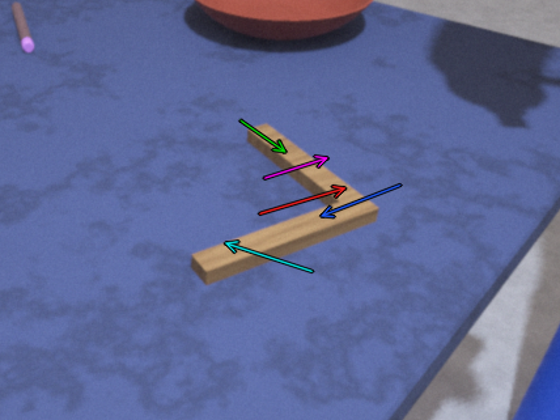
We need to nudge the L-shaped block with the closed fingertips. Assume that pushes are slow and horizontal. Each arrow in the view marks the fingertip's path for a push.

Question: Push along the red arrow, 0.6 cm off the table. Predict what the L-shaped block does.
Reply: It slides along with almost no turn.
